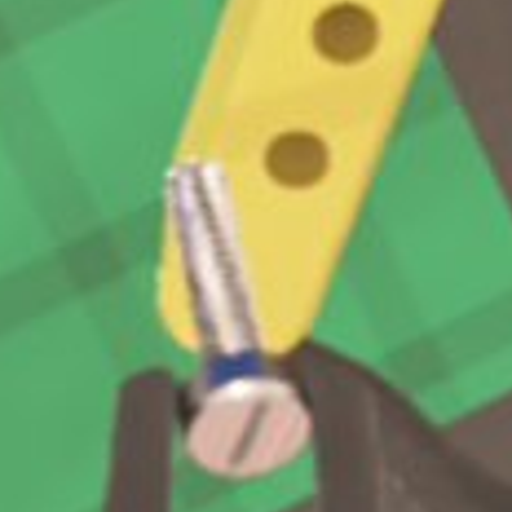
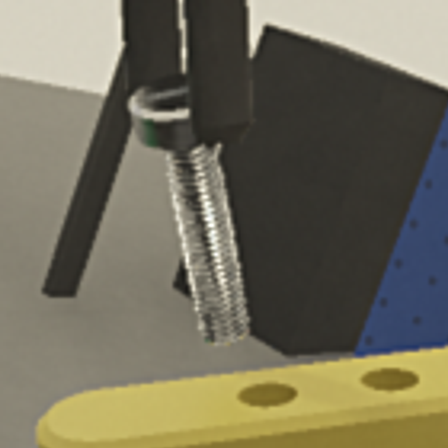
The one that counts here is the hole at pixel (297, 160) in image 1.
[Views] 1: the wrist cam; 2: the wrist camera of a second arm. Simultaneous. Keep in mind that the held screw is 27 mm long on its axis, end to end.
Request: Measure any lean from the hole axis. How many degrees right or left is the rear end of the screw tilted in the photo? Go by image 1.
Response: 10.0° right.
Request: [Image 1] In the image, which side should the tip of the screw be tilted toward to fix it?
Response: Right
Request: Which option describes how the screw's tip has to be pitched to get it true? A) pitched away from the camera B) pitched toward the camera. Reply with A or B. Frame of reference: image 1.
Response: A
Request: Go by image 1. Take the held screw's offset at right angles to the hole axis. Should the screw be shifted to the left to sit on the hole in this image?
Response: No
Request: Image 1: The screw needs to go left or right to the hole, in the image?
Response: Right
